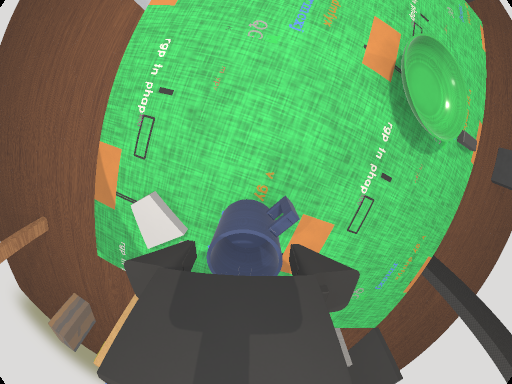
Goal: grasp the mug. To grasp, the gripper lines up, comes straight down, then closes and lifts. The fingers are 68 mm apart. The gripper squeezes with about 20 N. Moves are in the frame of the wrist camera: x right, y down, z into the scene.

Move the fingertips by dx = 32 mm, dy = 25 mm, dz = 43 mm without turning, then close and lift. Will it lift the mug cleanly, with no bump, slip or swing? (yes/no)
yes

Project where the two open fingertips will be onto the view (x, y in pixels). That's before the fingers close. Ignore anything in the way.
[243, 262] and [313, 262]

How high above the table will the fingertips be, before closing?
71 mm
